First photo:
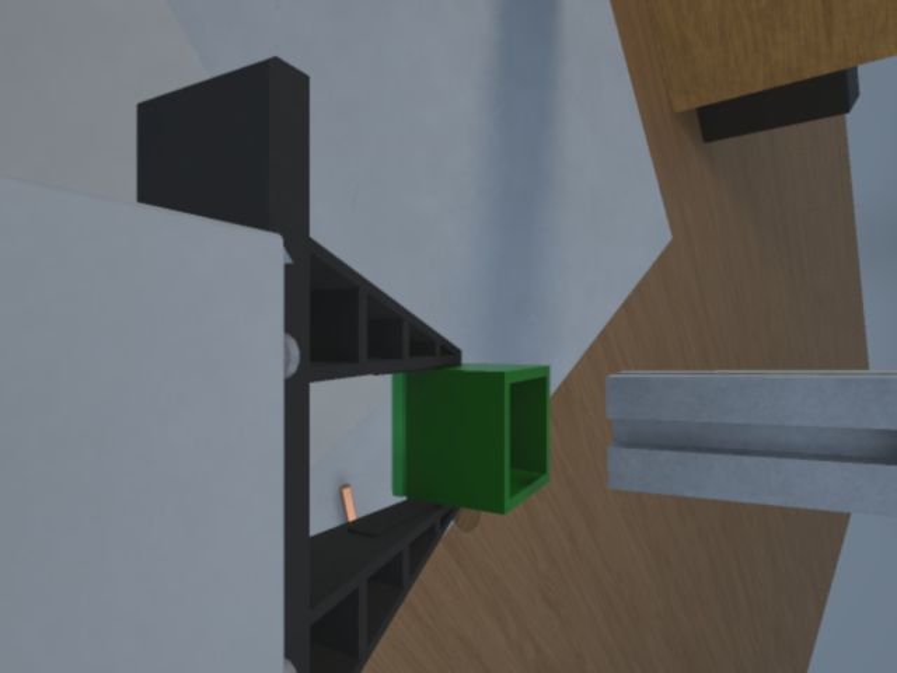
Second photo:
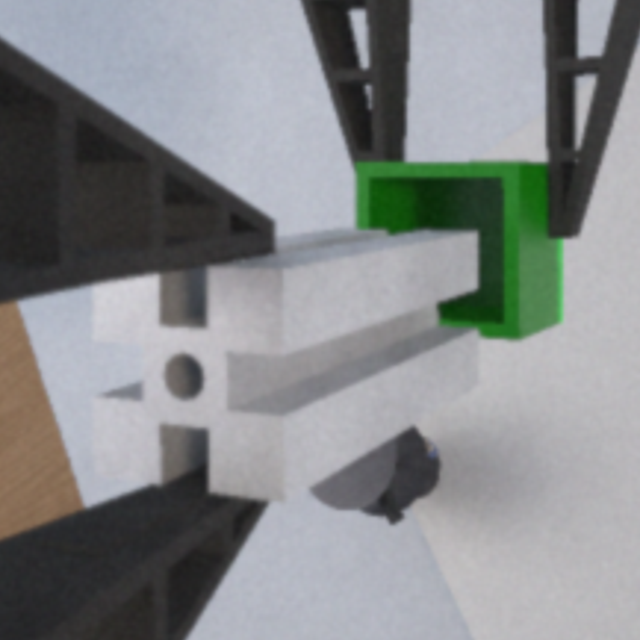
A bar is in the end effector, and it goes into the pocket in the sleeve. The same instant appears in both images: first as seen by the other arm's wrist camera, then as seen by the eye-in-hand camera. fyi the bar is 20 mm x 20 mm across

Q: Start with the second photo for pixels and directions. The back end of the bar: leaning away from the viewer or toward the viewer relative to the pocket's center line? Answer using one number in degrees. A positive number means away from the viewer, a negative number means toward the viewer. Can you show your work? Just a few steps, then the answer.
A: If it were straight, the bar would be seen about 23° from end-on
It's seen about 22° from end-on
Its back end leans 23 - 22 = 1° toward the viewer, so its tip points away from the viewer
So: -1
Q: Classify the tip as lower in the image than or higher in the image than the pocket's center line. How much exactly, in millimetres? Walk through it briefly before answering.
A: Tip at (405,304), pocket at (434,248)
Gap along the axis ≈ 15.6 mm
Pushed straight in, it lands at (446,294)
Its miss has a component of 47.5 px toward the bottom of the picture
Scale that way ≈ 6.86 px/mm
Offset = 47.5 / 6.86 = 6.9 mm
So: 6.9 mm lower
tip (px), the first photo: (617,424)
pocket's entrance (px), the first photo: (529,432)
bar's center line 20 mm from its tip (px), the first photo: (733,429)
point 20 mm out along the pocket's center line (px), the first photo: (634,441)
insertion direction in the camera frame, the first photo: [-0.88, 0.00, 0.48]
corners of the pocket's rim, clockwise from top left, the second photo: (368,176), (503,176), (504,324), (369,315)
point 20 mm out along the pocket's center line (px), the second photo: (380,256)
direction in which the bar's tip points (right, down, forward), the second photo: [0.46, 0.01, 0.89]
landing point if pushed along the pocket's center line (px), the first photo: (540,418)
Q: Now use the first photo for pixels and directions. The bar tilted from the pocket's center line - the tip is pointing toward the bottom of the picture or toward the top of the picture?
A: down
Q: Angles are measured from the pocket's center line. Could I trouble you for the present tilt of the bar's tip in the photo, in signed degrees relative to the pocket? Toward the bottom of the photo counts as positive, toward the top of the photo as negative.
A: +2°
